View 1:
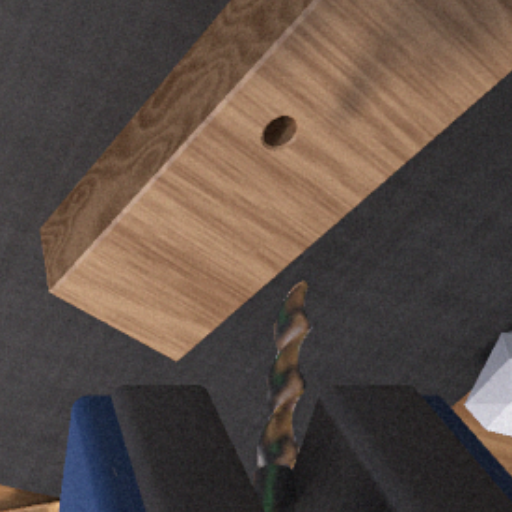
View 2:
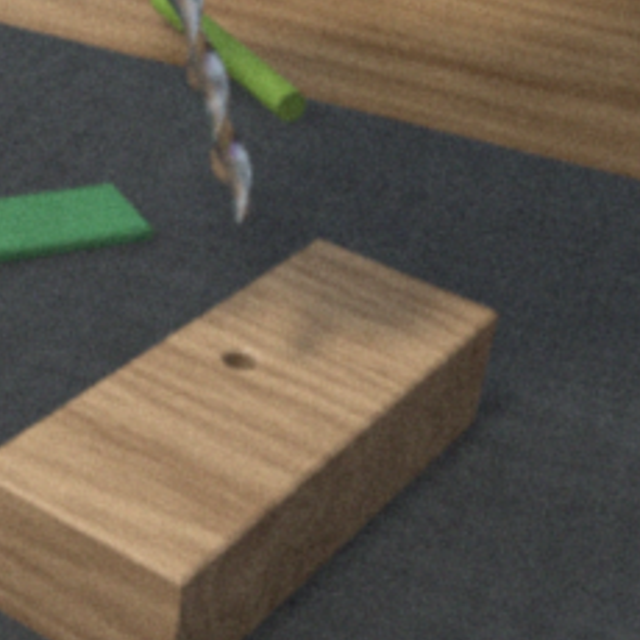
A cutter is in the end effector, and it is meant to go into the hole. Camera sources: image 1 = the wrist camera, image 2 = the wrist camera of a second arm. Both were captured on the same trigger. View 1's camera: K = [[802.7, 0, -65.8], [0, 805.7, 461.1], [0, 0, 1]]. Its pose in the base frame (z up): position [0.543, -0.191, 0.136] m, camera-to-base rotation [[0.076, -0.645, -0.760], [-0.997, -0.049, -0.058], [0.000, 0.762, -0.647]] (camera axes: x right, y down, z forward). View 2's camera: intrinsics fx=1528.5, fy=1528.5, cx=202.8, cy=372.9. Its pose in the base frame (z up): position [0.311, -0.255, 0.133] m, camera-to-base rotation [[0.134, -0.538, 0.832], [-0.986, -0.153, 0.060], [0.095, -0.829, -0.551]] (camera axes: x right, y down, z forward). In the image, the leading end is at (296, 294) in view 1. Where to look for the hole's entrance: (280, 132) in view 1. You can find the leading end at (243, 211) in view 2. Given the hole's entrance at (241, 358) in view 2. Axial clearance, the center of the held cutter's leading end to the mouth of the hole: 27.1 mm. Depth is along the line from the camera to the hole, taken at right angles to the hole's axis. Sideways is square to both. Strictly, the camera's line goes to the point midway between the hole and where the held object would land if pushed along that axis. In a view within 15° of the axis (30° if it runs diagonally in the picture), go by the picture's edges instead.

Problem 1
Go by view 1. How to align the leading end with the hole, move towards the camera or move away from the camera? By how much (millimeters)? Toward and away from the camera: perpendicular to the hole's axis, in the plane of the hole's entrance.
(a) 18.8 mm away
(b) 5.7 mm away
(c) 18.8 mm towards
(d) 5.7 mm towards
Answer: d
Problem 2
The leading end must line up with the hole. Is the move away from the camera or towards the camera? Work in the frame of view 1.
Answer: Towards
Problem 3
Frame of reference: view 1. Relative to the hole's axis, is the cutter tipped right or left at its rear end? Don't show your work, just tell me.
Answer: Left
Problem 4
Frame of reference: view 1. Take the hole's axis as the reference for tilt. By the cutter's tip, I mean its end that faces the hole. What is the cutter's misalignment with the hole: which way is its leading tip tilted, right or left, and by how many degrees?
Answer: Right, 16.0 degrees
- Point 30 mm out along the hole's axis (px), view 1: (346, 251)
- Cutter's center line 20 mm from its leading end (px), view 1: (285, 392)
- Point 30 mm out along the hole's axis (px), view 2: (266, 160)
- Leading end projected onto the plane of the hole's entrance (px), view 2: (220, 394)
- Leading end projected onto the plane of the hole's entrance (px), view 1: (247, 187)
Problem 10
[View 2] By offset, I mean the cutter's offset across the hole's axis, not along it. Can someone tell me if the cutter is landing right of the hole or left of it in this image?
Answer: It's landing left of it.
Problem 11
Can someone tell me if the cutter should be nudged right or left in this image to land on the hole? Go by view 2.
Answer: It should be nudged right.
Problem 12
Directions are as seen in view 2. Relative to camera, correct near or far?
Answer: Far
